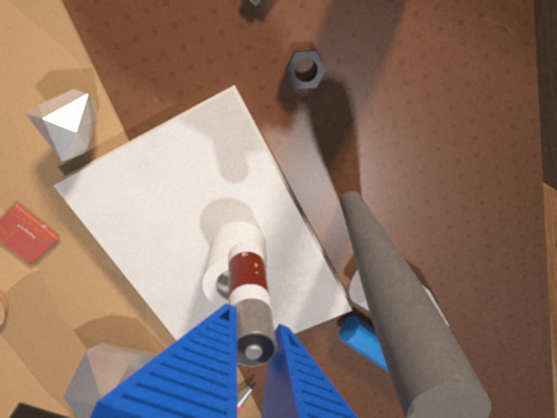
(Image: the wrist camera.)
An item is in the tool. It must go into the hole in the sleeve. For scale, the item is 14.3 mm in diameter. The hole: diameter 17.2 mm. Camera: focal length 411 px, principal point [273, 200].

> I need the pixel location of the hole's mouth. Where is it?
[234, 285]

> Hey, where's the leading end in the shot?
[245, 255]

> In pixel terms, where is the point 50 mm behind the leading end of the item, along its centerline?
[253, 350]

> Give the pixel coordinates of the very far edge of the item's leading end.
[244, 269]

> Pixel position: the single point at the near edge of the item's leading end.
[247, 240]

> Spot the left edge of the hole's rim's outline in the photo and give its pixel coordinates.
[215, 284]

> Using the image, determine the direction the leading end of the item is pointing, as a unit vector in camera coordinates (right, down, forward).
[-0.11, -0.45, 0.89]

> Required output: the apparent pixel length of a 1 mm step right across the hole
2.2

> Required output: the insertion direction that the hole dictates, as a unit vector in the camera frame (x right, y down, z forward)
[-0.02, -0.41, 0.91]

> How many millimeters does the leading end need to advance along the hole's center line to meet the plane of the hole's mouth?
12.7 mm

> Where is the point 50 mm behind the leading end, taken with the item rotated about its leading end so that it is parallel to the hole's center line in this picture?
[238, 345]

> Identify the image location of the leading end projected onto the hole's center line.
[232, 303]

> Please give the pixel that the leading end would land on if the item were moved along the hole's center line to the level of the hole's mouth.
[246, 239]

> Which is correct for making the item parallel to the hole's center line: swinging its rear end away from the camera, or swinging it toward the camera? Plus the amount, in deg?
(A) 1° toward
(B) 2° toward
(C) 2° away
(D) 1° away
B

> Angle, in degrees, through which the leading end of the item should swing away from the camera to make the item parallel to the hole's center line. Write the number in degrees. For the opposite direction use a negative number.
+2

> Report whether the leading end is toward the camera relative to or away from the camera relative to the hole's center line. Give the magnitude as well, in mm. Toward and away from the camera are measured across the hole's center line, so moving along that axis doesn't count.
toward, 24.6 mm

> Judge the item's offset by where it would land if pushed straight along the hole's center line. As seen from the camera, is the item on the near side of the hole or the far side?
near

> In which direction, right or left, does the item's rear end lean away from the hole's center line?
right

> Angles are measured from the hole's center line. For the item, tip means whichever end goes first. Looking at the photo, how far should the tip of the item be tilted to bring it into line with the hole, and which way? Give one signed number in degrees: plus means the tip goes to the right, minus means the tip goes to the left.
5°

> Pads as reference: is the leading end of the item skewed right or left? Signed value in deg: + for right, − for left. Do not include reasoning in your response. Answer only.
-7
